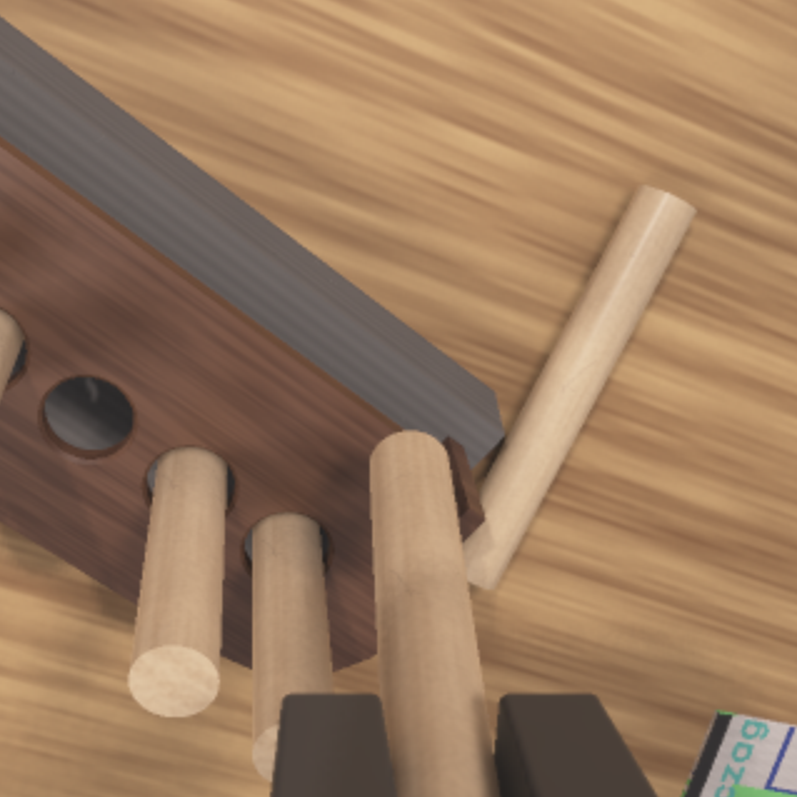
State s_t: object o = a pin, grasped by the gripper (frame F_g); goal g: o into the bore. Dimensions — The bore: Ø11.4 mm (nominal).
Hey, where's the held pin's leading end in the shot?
[409, 465]
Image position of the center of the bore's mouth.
[87, 420]
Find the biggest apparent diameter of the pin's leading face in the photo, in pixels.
80
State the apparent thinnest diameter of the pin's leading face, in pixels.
68
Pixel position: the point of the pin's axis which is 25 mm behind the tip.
[421, 591]
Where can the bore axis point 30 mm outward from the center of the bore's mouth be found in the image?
[55, 549]
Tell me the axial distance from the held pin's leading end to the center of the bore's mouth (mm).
12.3
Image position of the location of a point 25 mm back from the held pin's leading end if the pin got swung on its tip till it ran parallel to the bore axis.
[435, 586]
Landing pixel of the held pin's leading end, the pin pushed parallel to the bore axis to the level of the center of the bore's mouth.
[398, 418]
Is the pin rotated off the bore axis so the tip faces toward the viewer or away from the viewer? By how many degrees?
2° toward
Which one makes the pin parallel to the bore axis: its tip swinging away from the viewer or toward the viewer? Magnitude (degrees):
2° away
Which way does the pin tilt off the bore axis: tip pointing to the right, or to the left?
Right
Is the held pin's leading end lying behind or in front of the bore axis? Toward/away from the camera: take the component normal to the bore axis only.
In front
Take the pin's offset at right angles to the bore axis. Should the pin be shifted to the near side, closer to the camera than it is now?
No
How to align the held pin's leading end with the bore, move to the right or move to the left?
Left
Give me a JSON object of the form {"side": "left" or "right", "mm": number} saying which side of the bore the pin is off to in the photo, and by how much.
{"side": "right", "mm": 38.5}
